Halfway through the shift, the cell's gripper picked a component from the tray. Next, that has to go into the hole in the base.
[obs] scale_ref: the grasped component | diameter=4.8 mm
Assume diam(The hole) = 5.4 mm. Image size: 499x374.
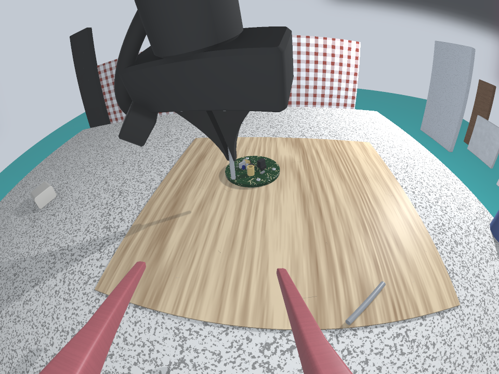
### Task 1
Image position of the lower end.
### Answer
x=233, y=178
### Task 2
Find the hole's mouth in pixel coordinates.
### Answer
x=250, y=166
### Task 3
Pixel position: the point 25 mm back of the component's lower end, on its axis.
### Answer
x=231, y=157
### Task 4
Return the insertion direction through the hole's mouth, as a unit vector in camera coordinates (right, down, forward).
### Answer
[0.05, 0.81, 0.59]
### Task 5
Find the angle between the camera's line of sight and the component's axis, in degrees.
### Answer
57°
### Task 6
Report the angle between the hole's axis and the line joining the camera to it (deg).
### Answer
59°
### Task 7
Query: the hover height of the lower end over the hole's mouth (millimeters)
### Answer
10.1 mm
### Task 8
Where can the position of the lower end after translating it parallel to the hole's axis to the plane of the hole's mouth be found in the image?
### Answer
x=234, y=186
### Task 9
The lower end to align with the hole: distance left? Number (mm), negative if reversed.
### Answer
-20.1
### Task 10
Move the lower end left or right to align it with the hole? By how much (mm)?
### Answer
right, 20.1 mm
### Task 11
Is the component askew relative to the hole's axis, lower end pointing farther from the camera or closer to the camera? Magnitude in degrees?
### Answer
0°
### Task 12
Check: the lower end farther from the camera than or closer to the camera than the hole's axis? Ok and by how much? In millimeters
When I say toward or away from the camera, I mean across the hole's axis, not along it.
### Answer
Unclear from this view: probably between 46.0 mm closer and 36.0 mm closer. I'd look again from closer, or from another side.
